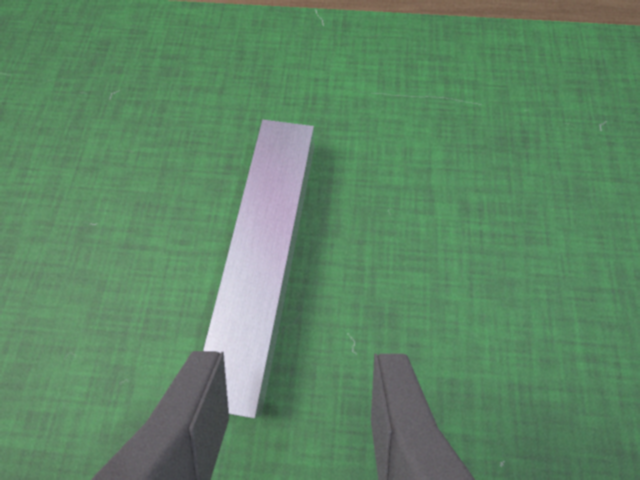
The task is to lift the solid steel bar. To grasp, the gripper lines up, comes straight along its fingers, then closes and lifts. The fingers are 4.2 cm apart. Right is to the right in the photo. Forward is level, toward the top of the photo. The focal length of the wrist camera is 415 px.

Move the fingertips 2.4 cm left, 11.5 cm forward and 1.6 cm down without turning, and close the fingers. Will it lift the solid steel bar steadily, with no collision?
No
